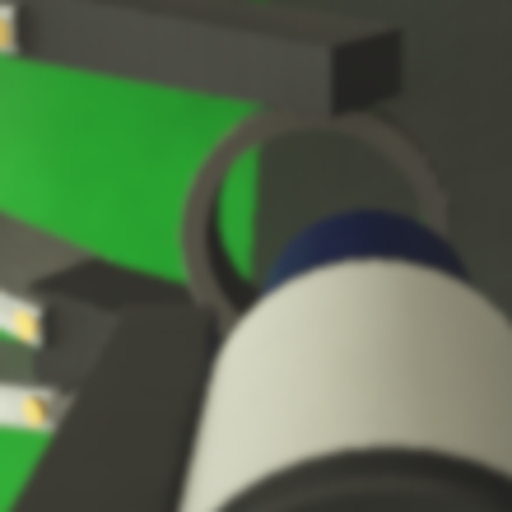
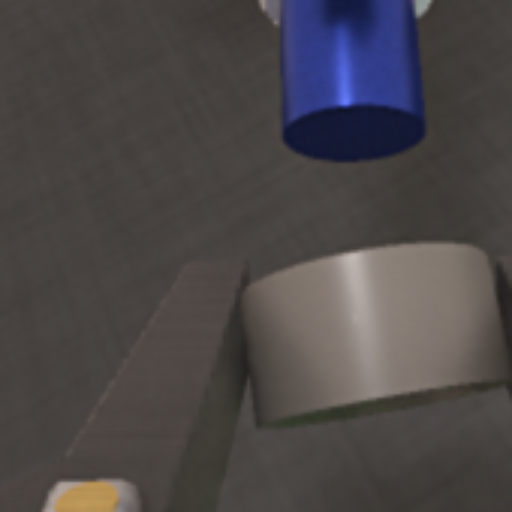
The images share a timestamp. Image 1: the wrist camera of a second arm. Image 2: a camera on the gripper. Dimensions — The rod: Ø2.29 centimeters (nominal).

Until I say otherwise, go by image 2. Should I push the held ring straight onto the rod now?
Not yet. Tilt the held ring's tail end 7° left, pivoting on its leading end. Shift the held ring 6 mm away from the camera. Then slide it straight on.
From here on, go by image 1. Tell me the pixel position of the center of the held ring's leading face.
[315, 239]
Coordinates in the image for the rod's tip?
[368, 310]
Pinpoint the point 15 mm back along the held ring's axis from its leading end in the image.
[319, 217]
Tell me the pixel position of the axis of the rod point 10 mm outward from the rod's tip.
[367, 278]
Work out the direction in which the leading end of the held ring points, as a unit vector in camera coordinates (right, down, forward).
[-0.03, 0.16, -0.99]
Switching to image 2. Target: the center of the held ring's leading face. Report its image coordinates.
[364, 279]
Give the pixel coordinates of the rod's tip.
[354, 135]
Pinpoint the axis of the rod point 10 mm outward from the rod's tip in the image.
[357, 195]
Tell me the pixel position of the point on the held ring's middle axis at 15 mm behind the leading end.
[383, 388]
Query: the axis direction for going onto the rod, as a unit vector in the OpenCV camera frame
[-0.05, -0.94, 0.34]
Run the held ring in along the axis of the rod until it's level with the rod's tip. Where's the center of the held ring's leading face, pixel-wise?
[355, 118]
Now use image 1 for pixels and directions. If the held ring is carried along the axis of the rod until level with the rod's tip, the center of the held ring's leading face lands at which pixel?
[310, 311]
